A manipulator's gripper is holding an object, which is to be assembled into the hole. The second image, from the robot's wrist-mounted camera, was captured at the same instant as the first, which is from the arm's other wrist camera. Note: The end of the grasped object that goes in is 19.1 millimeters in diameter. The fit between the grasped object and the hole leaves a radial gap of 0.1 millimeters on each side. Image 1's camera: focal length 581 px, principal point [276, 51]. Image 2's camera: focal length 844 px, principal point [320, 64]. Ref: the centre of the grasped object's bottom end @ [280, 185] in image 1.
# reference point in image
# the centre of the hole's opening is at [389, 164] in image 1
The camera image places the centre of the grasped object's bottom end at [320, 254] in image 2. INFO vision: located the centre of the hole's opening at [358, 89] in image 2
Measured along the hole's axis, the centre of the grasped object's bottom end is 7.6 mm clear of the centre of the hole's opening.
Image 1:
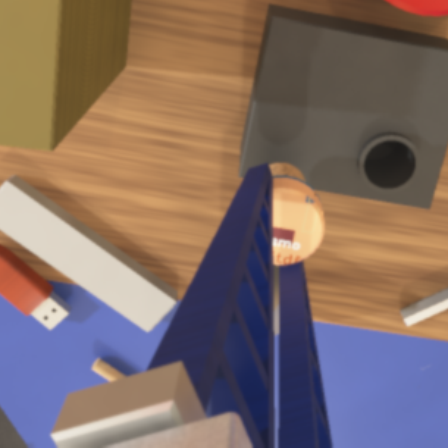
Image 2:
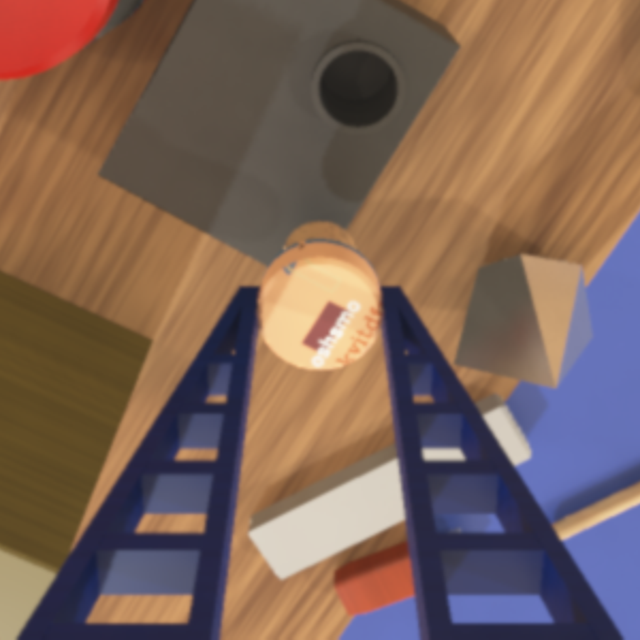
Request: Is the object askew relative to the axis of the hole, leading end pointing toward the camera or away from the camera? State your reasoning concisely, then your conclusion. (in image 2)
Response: If it were straight, the object would be seen about 25° from end-on
It's seen about 27° from end-on
Its rear end leans 27 - 25 = 2° away from the camera, so its leading end points toward the camera
Answer: toward
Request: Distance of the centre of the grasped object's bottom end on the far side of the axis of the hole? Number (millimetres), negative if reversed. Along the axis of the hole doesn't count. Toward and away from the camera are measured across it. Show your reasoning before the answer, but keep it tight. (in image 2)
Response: Image 2: leading end at [320, 254], hole at [358, 89]
Image 1: leading end at [280, 185], hole at [389, 164]
Let g be the gap along the axis, d the offset away from image 2's camera, and s the offset to the right in image 2
s ≈ -10.2 mm
In image 2 it looks 38.8 mm out along the axis: 0.24 g + 0.97 d + 0.1 s = 38.8
In image 1 it looks -11.0 mm out along the axis: 0.46 g - 0.14 d + 0.88 s = -11.0
Solving: g = 7.5 mm, d = 39.2 mm
Answer: 39.2
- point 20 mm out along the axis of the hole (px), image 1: [403, 189]
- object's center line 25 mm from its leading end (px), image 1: [281, 223]
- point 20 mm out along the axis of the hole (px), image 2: [360, 110]
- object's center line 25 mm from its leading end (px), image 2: [320, 309]
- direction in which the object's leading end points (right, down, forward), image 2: [0.00, -0.25, 0.97]
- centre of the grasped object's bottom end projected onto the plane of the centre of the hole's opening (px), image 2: [320, 241]
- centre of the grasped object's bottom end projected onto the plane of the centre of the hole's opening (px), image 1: [279, 176]
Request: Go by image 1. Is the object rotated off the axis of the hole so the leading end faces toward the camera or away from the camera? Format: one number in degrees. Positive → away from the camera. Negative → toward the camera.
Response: -1
